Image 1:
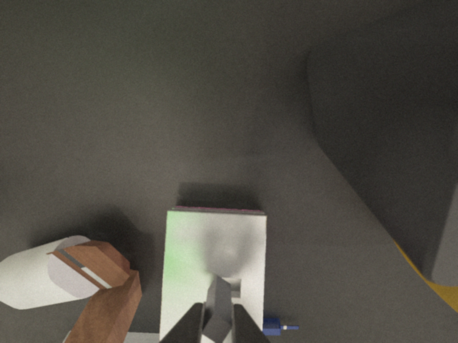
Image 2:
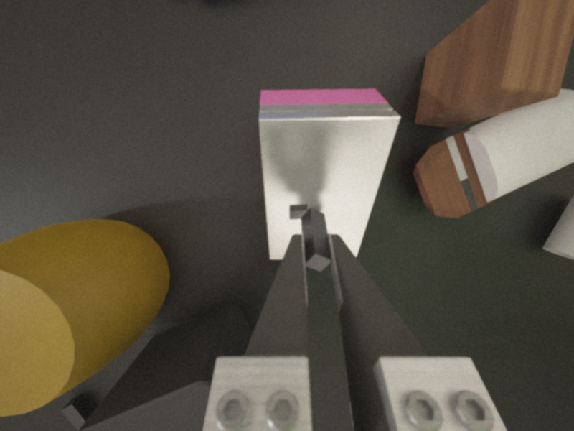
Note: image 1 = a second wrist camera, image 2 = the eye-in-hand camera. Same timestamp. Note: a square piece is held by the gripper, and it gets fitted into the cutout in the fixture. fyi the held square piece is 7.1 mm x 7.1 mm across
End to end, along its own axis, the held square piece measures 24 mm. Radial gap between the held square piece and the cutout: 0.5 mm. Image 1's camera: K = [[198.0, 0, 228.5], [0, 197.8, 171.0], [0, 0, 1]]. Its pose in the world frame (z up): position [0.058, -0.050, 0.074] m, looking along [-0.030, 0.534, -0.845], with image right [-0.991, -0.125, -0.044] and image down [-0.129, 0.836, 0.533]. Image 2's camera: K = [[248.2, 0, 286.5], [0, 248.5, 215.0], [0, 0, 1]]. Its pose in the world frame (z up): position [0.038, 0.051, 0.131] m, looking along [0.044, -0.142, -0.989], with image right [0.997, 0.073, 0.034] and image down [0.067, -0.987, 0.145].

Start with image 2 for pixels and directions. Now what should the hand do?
Tilt the square piece's rear end 2 degrees to the right, pivoting on its leading end. Roll it 30 degrees anticlockwise, as seen from its rear end. Move the square piece 5.1 mm to the left and 2.0 mm nearer to the camera. Then push it straight in.
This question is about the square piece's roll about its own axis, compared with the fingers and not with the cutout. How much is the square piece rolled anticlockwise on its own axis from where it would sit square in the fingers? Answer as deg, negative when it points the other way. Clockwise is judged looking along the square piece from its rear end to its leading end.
-30
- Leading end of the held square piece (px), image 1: (219, 286)
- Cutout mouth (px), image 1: (231, 288)
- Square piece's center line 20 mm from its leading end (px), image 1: (217, 320)
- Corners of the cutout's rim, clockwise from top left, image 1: (222, 278), (241, 279), (240, 298), (221, 297)
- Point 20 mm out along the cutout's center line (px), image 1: (231, 320)
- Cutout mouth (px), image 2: (299, 212)
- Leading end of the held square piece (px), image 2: (312, 216)
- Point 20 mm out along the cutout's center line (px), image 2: (303, 250)
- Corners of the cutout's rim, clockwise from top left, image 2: (289, 205), (309, 204), (308, 218), (289, 219)
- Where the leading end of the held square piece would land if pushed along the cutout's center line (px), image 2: (312, 213)
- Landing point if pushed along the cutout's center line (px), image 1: (219, 284)
